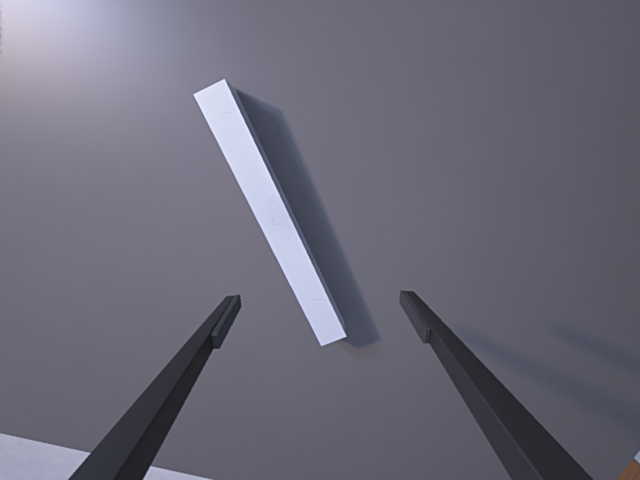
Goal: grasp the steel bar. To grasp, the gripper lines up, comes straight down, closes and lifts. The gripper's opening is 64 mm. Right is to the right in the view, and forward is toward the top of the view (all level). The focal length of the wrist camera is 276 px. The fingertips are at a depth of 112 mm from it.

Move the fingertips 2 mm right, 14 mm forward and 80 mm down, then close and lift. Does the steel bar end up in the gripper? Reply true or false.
false

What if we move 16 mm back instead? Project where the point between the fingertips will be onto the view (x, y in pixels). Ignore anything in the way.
(320, 331)

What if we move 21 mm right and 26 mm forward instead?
(376, 235)
